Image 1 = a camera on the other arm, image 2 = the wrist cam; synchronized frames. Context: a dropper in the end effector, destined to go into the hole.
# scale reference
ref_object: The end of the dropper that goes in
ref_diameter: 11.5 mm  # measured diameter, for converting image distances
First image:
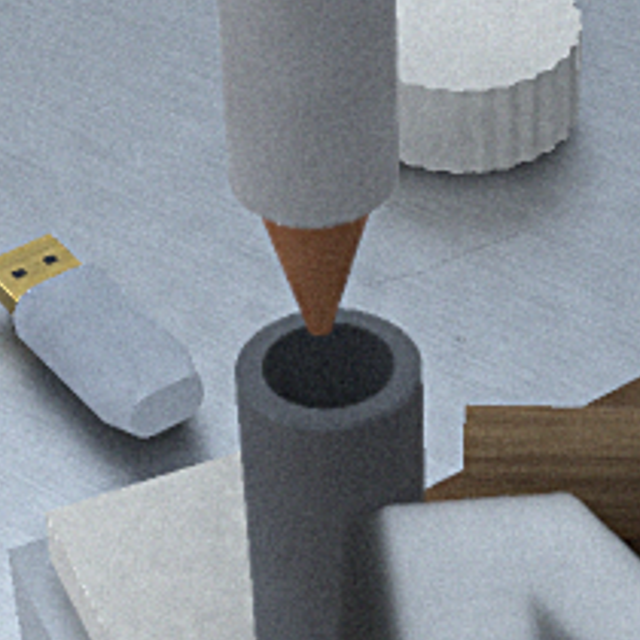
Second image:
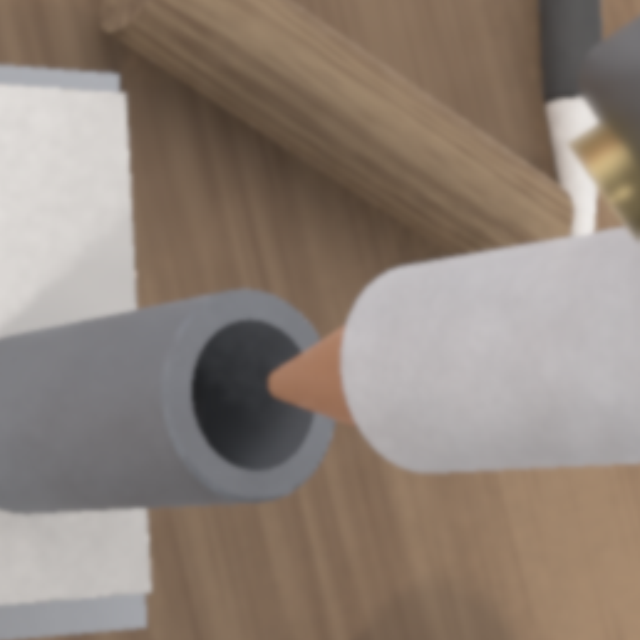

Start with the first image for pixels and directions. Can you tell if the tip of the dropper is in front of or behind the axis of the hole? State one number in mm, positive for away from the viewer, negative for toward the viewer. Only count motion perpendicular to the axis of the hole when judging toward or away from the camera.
+0.3
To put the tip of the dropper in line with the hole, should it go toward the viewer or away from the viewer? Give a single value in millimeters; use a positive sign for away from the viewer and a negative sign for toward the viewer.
-0.3
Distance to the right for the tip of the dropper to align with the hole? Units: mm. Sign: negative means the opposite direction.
+0.6
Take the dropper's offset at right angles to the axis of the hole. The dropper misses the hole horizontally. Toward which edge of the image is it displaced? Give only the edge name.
left
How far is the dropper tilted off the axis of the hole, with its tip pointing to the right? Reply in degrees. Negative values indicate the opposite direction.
-1
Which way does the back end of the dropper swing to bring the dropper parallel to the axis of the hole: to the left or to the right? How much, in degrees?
left, 1°
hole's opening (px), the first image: [328, 365]
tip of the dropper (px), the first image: [319, 327]
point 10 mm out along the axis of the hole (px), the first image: [323, 282]
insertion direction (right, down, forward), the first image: [0.08, 0.77, 0.64]
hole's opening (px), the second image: [254, 394]
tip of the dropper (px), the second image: [280, 384]
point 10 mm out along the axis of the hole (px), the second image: [326, 385]
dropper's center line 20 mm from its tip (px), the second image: [441, 366]
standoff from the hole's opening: 4.4 mm
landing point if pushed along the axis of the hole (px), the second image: [249, 388]
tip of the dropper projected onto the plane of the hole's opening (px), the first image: [321, 363]
